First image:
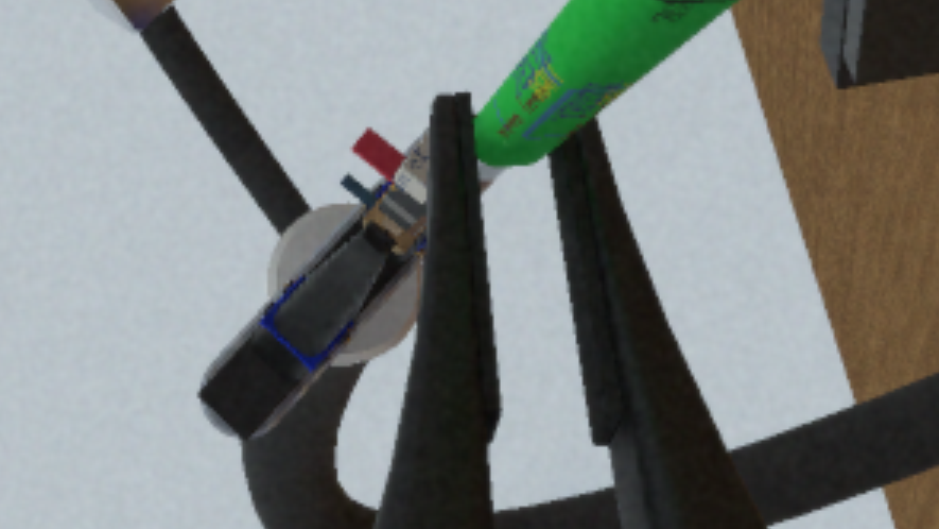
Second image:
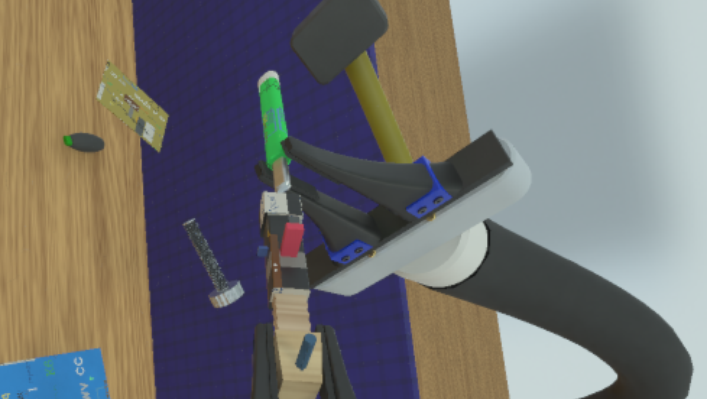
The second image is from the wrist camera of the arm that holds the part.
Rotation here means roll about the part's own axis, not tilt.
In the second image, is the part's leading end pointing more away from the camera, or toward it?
away
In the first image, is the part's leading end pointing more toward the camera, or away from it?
toward
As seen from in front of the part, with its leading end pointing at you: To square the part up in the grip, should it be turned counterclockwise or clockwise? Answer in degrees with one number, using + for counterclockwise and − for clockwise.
-3
